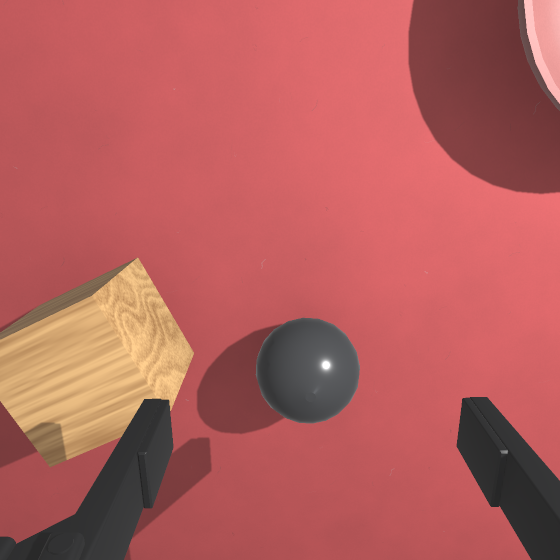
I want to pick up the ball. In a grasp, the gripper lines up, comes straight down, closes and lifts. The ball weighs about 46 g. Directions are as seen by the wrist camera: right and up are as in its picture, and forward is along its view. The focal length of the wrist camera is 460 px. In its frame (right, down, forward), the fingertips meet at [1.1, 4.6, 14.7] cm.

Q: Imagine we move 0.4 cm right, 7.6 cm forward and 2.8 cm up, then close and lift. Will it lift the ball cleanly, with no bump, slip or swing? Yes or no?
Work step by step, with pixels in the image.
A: Open fingertips: [216, 316] and [405, 315]
Their height above the table: 2.9 cm
Way in: clear.
The fingers overlap it by 1.3 cm from their tips.
They meet a corner or a slope.
That's too steep for friction to hold.
Answer: No

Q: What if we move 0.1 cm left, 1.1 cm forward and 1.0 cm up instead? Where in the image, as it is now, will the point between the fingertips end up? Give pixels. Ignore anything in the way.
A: [309, 385]

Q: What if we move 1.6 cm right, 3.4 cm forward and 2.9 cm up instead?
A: [349, 323]
